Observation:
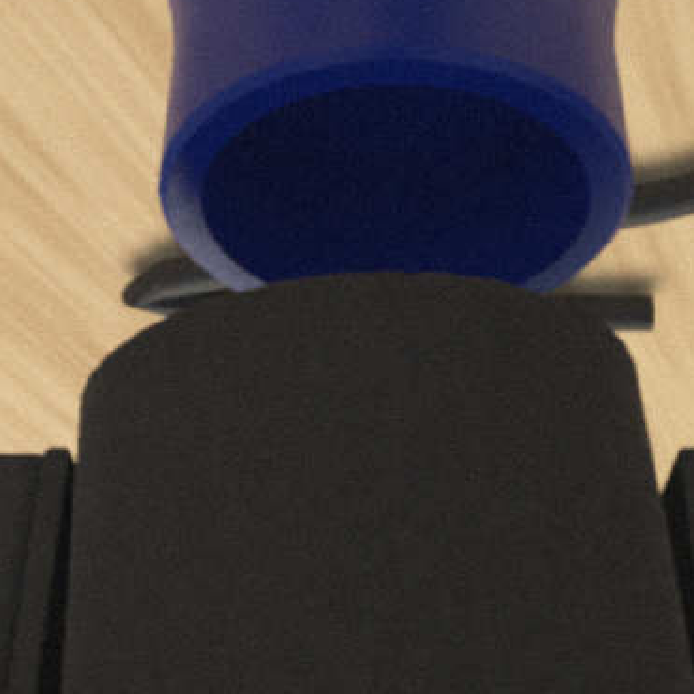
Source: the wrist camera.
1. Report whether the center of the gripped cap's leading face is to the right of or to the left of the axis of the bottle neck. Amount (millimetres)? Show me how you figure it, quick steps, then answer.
Leading end at [360, 406], bottle neck at [395, 210]
Gap along the axis ≈ 9.4 mm
Pushed straight on, it lands at [361, 281]
Its miss has a component of 34.3 px to the left
Scale that way ≈ 15.34 px/mm
Offset = 34.3 / 15.34 = 2.2 mm
Answer: Left, 2.2 mm

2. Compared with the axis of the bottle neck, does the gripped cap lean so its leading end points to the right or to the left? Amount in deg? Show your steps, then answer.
Leading end at [360, 406]
10 mm back along its center line: [370, 562]
If it were straight, that would be at [359, 559]
The difference has a component of 10.7 px to the right
At about 16.91 px/mm, that's 10.7 / 16.91 = 0.6 mm
Its rear end leans asin(0.6 / 10) = 3° that way, so its leading end points to the left
Answer: Left, 3°

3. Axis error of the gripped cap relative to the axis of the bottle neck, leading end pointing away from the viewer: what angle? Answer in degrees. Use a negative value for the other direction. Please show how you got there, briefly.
If it were straight, the gripped cap would be seen about 62° from end-on
It's seen about 66° from end-on
Its rear end leans 66 - 62 = 4° away from the viewer, so its leading end points toward the viewer
Answer: -4

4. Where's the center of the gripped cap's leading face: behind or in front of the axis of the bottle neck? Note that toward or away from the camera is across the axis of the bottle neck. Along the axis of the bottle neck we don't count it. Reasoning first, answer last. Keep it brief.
Leading end at [360, 406], bottle neck at [395, 210]
Gap along the axis ≈ 9.4 mm
Pushed straight on, it lands at [361, 281]
Its miss has a component of 70.3 px away from the viewer
Scale that way ≈ 8.59 px/mm
Offset = 70.3 / 8.59 = 8.2 mm
Answer: Behind

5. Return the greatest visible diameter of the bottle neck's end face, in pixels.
456 px

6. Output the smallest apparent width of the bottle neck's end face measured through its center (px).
267 px

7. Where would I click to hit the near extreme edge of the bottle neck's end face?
[397, 59]

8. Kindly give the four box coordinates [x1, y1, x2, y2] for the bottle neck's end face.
[168, 59, 623, 327]

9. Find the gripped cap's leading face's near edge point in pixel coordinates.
[357, 270]
